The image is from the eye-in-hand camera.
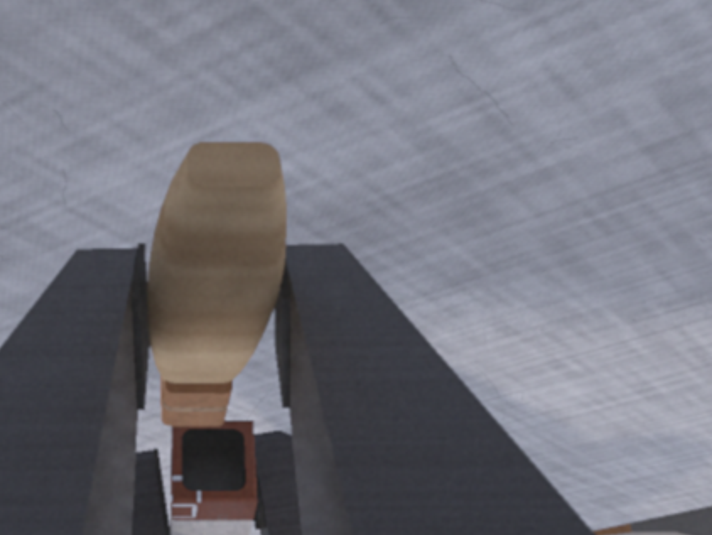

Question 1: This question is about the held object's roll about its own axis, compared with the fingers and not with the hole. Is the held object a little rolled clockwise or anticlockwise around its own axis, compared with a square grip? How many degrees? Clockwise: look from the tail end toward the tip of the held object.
Anticlockwise, 1 deg
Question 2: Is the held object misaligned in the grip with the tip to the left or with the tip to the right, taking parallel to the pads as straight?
Left
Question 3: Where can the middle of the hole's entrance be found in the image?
(213,459)
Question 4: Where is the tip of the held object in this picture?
(192,396)
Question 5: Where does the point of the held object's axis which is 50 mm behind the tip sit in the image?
(223,221)
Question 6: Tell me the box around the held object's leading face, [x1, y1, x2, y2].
[161, 368, 223, 425]
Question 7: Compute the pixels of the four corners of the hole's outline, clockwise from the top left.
(181,428), (244,428), (246,491), (181,491)
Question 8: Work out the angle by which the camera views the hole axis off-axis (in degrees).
19 deg
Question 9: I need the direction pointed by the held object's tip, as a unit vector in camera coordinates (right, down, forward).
[-0.03, 0.53, 0.85]
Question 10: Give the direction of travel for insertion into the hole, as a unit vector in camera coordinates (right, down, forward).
[0.01, 0.53, 0.85]
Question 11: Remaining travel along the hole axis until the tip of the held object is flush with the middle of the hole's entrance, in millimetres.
26.2 mm
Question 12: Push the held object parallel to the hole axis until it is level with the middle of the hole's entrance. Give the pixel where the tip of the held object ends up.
(188,458)
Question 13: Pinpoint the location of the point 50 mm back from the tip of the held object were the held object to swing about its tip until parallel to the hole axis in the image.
(201,222)
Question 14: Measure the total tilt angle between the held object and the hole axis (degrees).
3 deg
